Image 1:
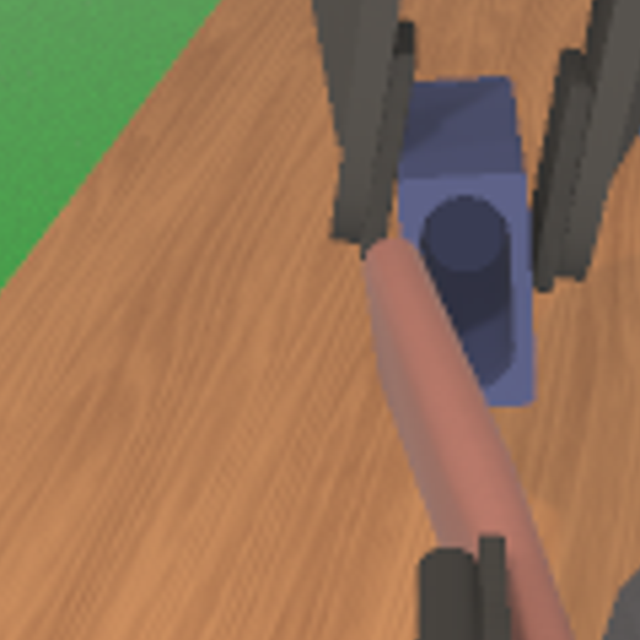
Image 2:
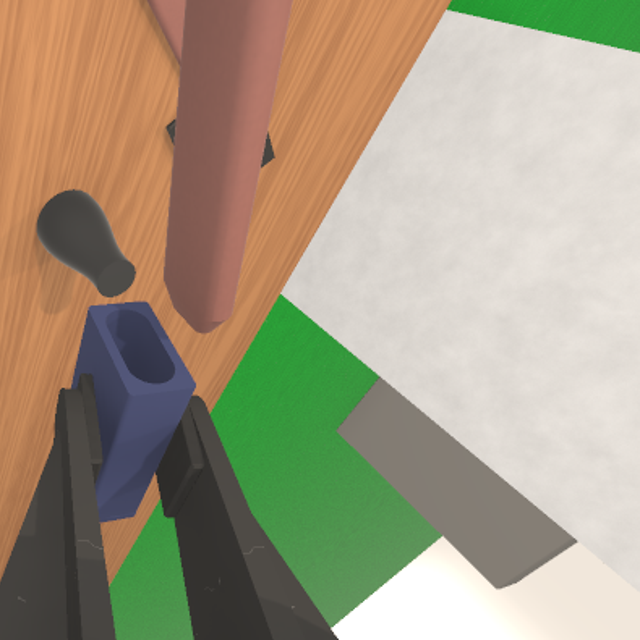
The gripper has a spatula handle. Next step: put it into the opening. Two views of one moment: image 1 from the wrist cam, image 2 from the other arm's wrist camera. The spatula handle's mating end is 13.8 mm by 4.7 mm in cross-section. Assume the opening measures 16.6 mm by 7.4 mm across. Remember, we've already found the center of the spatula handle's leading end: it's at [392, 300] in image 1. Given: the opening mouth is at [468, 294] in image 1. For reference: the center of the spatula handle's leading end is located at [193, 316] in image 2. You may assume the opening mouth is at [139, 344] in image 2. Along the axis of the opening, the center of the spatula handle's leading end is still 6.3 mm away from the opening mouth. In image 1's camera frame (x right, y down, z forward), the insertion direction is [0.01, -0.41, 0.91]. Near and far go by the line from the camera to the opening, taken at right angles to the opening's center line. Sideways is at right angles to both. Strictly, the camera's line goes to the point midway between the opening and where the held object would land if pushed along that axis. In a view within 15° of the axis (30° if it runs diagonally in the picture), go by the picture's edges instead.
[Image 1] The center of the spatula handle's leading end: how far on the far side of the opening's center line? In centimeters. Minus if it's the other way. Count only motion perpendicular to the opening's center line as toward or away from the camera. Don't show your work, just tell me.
-0.14
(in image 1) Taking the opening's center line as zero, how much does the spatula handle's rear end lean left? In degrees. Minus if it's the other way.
-10
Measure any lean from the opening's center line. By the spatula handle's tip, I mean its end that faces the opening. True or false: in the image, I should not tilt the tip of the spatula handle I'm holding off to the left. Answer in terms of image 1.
True
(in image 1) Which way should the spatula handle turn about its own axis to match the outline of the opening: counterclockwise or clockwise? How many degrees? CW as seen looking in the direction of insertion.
Clockwise, 4°
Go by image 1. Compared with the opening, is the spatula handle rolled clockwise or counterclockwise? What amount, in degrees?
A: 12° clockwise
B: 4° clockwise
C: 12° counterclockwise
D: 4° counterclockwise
D
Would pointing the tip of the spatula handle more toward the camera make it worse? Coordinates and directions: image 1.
Yes
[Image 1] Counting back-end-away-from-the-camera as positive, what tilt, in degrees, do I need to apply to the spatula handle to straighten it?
-6 degrees
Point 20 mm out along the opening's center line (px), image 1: [471, 372]
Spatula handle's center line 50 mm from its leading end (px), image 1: [518, 615]
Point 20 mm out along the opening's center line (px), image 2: [177, 229]
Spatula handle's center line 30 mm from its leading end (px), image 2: [222, 91]
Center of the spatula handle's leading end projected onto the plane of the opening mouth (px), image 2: [180, 348]
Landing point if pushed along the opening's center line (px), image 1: [393, 277]
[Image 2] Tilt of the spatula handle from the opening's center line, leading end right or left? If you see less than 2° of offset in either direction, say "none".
Right
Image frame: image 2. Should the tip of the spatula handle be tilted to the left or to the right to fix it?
The tip should be tilted to the left.
